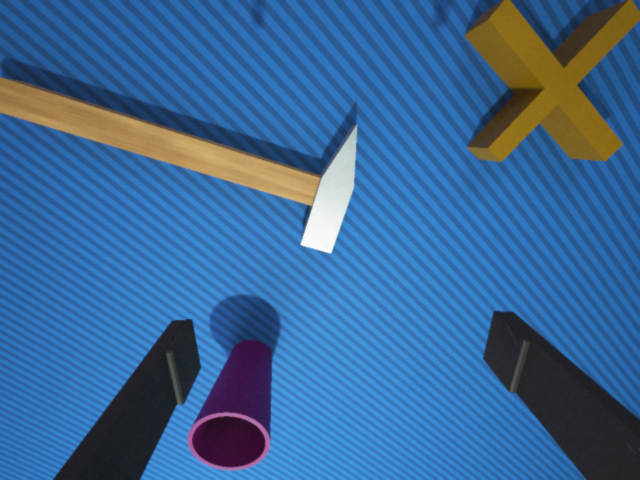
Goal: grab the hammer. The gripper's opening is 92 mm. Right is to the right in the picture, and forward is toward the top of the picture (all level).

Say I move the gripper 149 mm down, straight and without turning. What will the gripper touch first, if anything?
Nothing

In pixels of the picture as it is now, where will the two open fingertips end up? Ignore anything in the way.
[265, 218] and [380, 216]

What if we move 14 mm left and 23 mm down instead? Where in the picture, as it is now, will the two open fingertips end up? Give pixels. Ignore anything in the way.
[181, 304] and [417, 298]

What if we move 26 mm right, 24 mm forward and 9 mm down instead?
[280, 260] and [561, 254]

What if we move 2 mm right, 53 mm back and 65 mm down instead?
[255, 342] and [410, 338]

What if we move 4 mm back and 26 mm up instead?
[158, 435] and [546, 420]
